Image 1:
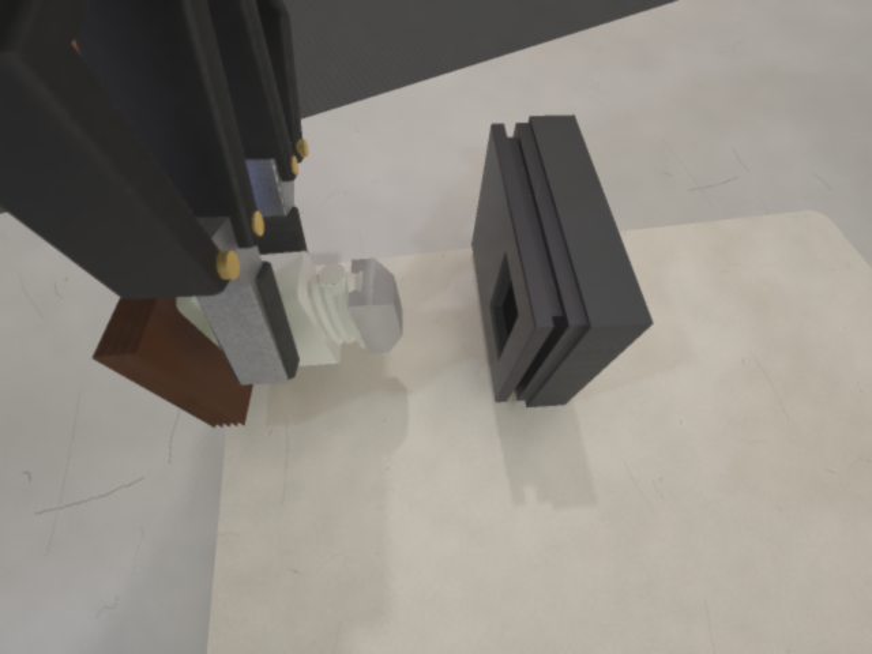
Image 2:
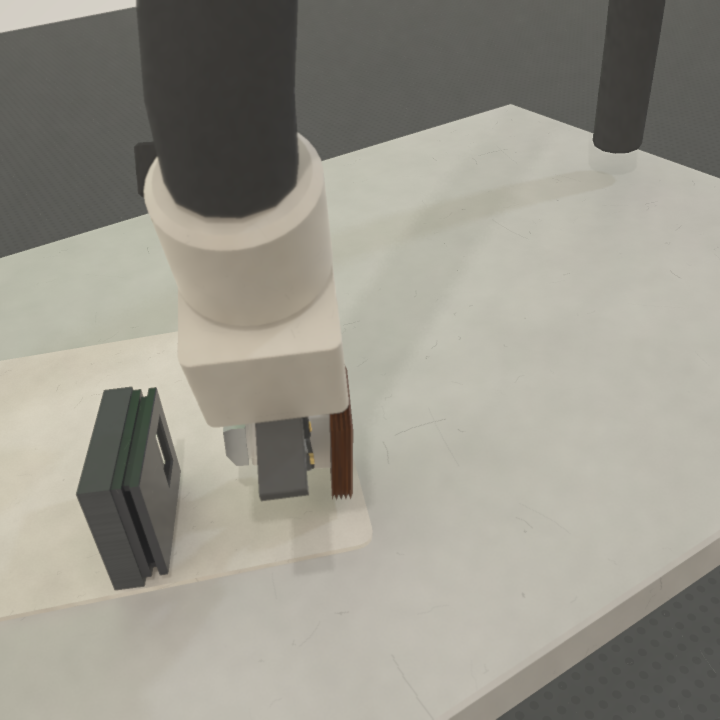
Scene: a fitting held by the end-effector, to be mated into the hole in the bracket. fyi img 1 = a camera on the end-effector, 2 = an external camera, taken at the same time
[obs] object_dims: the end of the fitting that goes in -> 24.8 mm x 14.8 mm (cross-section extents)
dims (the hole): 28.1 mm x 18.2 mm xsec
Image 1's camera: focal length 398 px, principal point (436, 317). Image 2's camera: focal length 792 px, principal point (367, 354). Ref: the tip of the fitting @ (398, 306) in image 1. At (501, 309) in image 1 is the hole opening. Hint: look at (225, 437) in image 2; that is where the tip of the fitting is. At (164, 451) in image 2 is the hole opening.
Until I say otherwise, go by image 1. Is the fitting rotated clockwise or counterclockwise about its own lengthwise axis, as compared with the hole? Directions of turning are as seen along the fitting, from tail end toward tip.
Counterclockwise

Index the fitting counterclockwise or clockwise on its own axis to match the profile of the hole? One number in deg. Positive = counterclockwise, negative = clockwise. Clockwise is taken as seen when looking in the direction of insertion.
-4

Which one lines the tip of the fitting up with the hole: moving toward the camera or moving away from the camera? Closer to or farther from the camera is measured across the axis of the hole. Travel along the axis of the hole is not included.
Away

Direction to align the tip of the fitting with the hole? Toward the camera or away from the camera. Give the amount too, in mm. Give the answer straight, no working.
Away, 4 mm

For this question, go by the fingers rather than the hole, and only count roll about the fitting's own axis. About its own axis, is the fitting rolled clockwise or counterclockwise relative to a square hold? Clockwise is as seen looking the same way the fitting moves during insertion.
Clockwise

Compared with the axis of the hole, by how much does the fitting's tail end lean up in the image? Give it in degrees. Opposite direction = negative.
-1

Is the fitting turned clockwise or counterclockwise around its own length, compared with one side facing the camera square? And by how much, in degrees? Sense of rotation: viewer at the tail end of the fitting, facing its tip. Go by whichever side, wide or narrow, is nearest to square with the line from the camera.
Counterclockwise, 35°

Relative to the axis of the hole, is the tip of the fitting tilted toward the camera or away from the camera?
Toward

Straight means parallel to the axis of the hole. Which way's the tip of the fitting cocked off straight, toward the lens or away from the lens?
Toward
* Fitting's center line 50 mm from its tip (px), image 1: (220, 320)
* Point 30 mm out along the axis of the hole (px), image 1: (397, 315)
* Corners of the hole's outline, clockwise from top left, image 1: (505, 254), (517, 313), (498, 357), (490, 307)
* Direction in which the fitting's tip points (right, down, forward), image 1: [1.00, -0.08, -0.03]
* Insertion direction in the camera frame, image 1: [1.00, -0.05, 0.06]
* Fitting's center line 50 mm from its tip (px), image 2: (330, 432)
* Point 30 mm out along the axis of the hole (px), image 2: (227, 443)
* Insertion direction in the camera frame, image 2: [-0.99, 0.12, -0.04]
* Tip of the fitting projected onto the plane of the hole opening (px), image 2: (162, 445)
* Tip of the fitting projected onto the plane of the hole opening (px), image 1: (504, 301)
